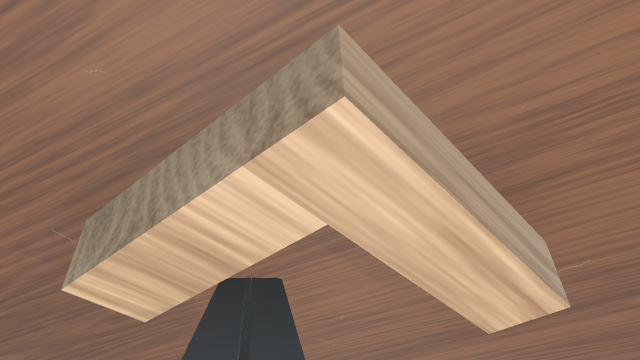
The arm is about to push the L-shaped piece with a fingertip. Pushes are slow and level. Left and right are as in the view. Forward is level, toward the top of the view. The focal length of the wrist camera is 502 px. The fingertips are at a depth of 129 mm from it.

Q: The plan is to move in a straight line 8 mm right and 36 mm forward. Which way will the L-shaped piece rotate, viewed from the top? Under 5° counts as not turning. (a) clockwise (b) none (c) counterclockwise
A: a

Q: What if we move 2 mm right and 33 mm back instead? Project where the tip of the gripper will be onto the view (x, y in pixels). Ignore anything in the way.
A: [270, 337]

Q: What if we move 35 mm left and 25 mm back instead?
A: [141, 327]

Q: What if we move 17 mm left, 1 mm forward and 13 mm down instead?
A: [190, 239]

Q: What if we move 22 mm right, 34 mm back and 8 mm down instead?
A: [333, 314]
